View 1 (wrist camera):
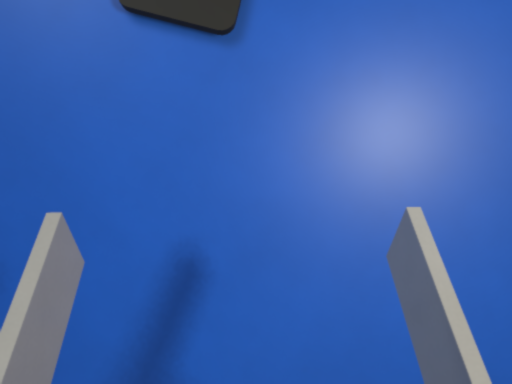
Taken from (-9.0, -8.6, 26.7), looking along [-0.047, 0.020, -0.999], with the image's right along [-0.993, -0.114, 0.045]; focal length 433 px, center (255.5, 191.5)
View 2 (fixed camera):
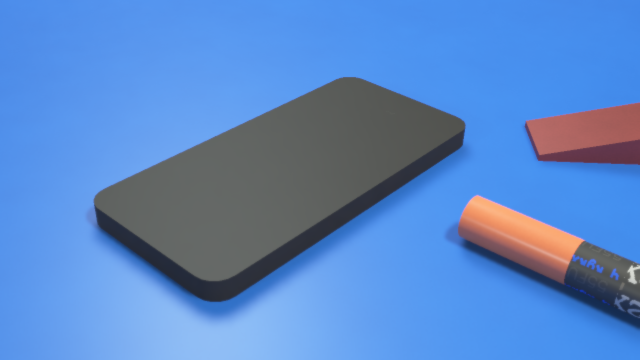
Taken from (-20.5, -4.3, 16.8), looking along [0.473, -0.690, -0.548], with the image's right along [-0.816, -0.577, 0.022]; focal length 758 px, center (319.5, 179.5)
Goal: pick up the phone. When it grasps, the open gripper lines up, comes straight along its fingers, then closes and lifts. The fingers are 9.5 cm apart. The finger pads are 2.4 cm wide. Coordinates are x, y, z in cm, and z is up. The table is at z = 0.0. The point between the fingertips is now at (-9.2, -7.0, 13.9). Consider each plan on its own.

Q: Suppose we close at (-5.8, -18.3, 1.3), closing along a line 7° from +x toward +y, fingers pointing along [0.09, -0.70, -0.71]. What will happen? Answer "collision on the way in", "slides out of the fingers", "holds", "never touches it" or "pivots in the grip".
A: slides out of the fingers

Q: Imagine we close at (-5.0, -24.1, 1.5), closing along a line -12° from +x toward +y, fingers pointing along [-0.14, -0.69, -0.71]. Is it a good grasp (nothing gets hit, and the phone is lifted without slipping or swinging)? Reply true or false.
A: true

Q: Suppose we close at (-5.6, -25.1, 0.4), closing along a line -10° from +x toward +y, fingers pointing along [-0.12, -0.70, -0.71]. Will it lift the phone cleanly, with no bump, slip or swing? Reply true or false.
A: false

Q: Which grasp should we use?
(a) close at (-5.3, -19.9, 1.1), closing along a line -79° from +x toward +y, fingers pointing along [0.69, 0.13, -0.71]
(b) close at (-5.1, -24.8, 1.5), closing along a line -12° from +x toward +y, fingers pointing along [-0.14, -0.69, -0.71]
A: (b)

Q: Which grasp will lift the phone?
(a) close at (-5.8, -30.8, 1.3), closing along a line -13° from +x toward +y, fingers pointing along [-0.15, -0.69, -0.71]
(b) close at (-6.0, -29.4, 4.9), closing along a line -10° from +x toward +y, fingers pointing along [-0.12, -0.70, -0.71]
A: (a)

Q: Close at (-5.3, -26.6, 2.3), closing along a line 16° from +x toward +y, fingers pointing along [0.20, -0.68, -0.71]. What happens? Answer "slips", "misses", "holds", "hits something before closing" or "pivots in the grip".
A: misses

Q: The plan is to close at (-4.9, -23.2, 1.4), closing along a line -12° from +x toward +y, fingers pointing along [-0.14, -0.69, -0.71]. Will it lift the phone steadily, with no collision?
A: Yes.
